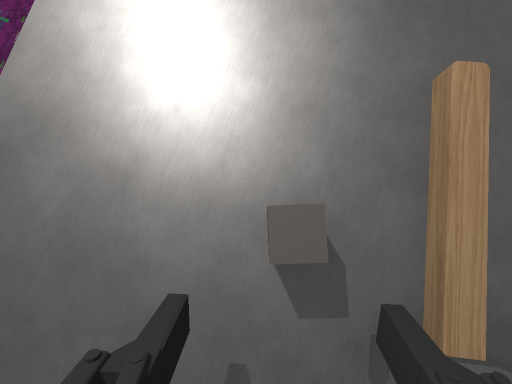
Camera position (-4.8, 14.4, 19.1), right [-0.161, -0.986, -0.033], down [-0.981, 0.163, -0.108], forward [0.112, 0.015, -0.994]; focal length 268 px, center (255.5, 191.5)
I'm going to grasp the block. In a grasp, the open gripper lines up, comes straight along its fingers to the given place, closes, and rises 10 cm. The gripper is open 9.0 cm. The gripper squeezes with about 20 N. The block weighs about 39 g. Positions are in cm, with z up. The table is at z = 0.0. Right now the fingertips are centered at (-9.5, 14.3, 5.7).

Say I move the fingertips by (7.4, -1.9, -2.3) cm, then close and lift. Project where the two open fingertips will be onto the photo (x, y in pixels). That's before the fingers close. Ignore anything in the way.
(214, 166) and (367, 171)

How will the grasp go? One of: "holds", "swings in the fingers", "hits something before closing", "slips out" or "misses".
misses
